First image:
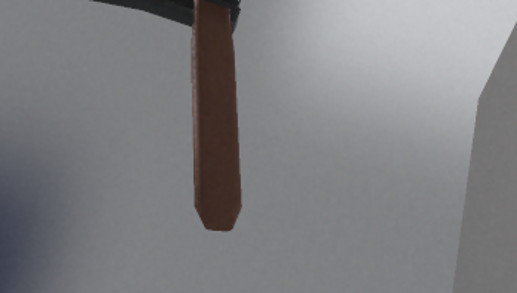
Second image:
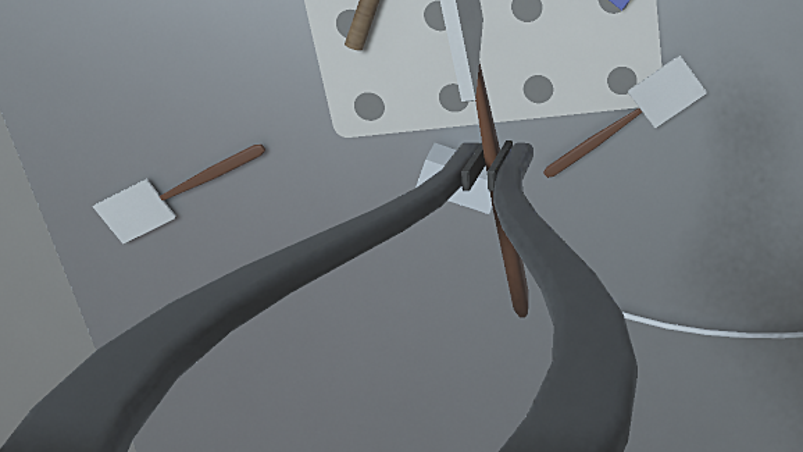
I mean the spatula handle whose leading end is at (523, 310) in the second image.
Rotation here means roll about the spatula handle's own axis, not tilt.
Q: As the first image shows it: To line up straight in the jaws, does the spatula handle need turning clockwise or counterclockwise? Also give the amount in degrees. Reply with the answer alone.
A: counterclockwise, 8 degrees
